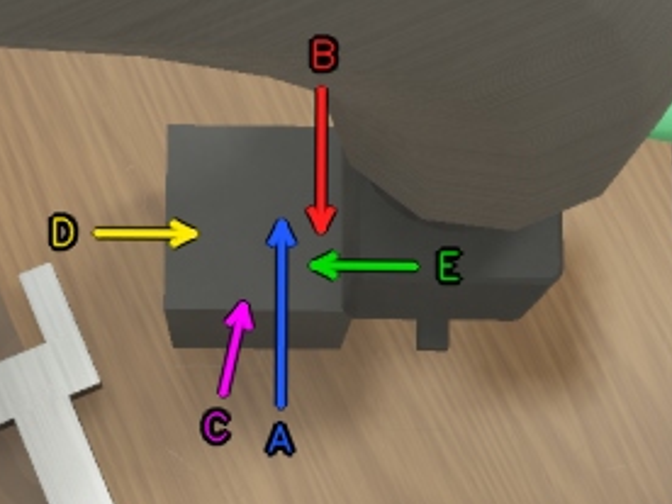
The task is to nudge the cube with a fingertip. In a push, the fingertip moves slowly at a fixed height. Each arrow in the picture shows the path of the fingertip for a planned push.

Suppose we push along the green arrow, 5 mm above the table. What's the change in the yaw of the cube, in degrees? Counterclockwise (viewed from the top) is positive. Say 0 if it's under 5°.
0

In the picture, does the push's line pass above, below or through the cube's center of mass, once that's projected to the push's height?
Through it

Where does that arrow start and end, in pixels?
From (414, 266) to (314, 265)
